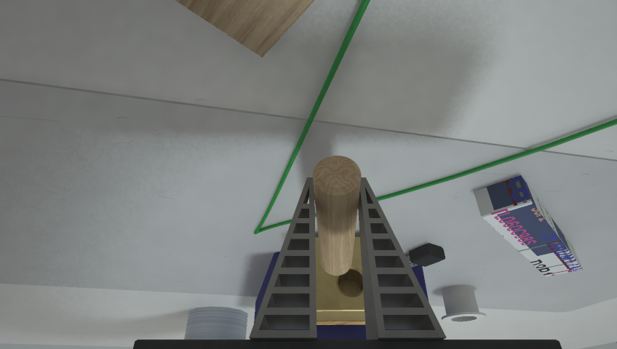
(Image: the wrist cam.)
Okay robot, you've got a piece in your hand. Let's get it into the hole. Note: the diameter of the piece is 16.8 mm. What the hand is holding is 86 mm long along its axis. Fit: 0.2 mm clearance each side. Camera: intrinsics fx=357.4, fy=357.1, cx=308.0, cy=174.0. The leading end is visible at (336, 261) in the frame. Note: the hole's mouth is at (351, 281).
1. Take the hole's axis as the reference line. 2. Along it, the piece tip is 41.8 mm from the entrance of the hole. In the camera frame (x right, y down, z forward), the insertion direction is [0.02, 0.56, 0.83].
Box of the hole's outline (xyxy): [337, 268, 364, 295]
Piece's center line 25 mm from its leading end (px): (336, 242)
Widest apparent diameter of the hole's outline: 28 px
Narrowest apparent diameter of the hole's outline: 26 px
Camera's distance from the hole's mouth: 24.0 cm
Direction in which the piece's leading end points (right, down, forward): [0.06, 0.56, 0.83]
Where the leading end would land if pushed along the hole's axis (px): (333, 284)

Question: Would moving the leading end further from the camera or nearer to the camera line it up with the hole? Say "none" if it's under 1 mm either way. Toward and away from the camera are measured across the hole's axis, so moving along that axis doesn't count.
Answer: Further

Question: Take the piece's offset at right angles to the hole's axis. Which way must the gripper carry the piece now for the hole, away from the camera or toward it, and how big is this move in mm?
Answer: Away from the camera, 4.8 mm.

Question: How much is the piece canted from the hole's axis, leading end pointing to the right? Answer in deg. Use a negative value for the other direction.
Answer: +2

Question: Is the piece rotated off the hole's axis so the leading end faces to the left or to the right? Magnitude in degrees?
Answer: Right, 2 degrees

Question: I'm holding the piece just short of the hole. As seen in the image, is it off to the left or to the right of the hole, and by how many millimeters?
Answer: To the left, 10.6 mm

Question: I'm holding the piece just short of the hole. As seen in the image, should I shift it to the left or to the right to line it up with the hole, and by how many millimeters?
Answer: To the right, 10.6 mm
